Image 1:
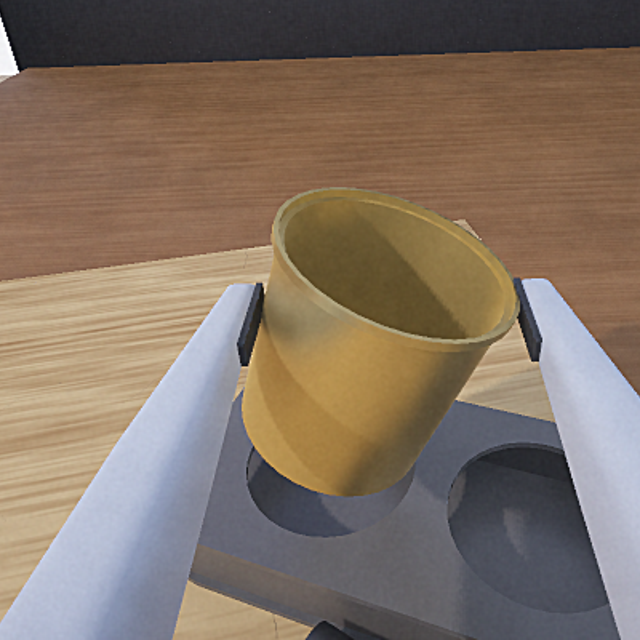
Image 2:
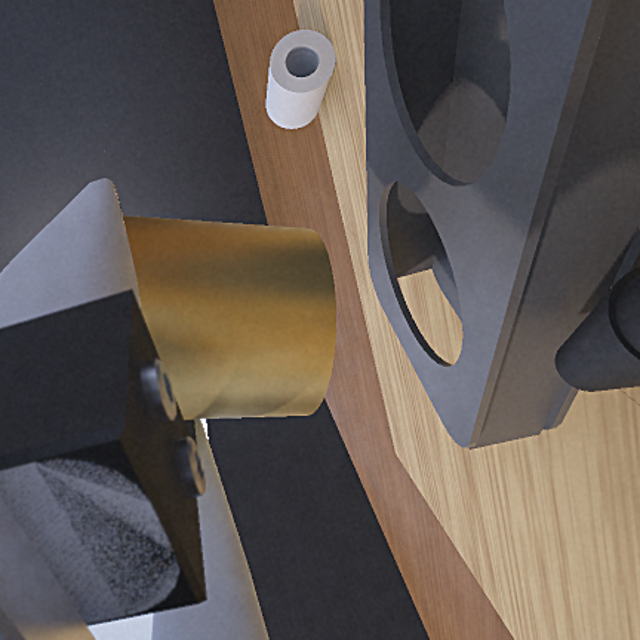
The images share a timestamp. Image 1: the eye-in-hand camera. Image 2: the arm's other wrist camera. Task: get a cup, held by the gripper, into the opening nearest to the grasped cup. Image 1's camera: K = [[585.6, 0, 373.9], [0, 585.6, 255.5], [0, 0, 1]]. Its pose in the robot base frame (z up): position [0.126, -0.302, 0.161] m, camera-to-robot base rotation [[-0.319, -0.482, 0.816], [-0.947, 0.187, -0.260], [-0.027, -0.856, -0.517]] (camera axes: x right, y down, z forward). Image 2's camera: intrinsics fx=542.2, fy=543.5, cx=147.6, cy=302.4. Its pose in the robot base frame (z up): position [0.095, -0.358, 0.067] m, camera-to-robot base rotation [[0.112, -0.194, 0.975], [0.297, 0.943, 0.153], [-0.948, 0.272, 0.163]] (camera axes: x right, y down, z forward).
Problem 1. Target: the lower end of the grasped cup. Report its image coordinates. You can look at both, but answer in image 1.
(333, 414)
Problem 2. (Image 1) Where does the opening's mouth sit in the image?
(331, 459)
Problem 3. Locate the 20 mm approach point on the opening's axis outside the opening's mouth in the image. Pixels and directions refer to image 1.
(326, 410)
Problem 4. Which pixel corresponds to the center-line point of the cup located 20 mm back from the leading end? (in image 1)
(357, 356)
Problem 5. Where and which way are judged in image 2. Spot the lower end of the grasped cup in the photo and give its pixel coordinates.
(303, 321)
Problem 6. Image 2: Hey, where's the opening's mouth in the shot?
(415, 274)
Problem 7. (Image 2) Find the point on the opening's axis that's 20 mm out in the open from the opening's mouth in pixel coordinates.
(337, 295)
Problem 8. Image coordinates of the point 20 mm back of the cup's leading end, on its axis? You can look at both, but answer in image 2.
(221, 319)
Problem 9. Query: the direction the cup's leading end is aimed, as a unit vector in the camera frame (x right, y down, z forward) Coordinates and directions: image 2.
[1.00, 0.02, 0.01]
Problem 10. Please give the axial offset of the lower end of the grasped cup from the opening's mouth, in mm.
31.6
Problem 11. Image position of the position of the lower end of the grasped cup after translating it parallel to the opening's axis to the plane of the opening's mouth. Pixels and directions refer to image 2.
(436, 285)
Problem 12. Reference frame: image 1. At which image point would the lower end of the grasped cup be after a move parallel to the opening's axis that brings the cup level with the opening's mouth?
(340, 496)
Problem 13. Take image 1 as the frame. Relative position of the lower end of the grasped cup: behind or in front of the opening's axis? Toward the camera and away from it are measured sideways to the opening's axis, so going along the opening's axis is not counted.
In front
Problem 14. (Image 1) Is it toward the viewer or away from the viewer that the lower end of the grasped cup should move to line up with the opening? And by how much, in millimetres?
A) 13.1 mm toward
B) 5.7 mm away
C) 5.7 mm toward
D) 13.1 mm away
D
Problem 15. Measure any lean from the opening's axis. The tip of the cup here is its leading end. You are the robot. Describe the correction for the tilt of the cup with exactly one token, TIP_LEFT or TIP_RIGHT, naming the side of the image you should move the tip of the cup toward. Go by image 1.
TIP_RIGHT
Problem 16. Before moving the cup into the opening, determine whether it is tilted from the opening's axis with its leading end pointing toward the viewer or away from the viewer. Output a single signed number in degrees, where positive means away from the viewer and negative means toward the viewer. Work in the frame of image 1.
4
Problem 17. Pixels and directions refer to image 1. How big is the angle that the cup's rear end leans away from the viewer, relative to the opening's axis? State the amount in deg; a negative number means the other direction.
-4
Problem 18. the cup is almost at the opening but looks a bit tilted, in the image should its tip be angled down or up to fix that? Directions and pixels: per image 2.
its tip should be angled up.
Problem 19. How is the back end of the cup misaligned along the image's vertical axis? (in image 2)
Tilted up
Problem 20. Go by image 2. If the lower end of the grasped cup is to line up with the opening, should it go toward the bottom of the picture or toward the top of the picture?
Up
